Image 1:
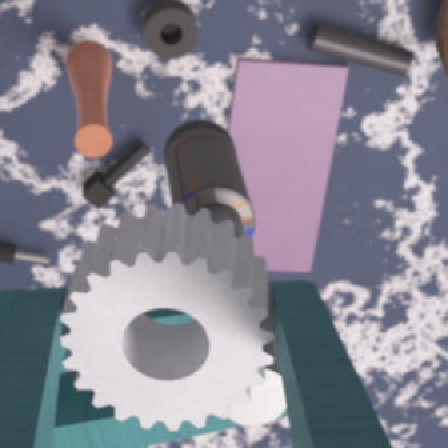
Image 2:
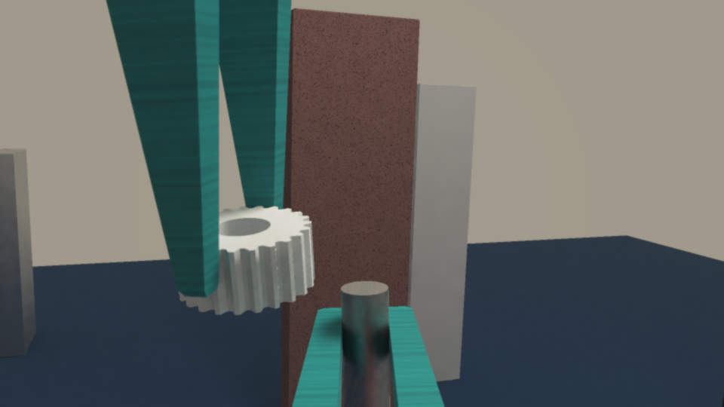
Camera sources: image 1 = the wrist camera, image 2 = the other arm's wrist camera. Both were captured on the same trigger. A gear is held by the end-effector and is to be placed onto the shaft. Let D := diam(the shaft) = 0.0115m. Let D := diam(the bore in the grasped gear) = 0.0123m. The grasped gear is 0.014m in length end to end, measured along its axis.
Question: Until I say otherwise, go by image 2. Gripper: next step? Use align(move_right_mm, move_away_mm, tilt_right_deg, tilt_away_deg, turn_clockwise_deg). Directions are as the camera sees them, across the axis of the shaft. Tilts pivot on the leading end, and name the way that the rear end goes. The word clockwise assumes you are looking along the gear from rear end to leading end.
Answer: align(27.0, 5.4, 1, 8, 0)

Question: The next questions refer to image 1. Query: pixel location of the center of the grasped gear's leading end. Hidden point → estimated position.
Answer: x=172, y=290

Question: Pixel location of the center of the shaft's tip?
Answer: x=255, y=397

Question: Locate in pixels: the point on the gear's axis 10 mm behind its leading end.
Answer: x=167, y=329

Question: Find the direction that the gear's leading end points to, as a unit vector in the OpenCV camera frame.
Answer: [0.06, -0.41, 0.91]

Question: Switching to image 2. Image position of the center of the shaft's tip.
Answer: x=364, y=287

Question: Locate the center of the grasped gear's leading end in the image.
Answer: x=247, y=283

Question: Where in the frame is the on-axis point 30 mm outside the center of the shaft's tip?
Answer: x=362, y=163

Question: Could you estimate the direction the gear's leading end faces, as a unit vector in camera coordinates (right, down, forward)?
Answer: [0.03, 0.96, 0.29]

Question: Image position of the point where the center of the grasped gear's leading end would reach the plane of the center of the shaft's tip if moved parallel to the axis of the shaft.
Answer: x=248, y=300

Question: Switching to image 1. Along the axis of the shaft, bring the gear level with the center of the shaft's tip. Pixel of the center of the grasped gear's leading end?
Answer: x=170, y=276
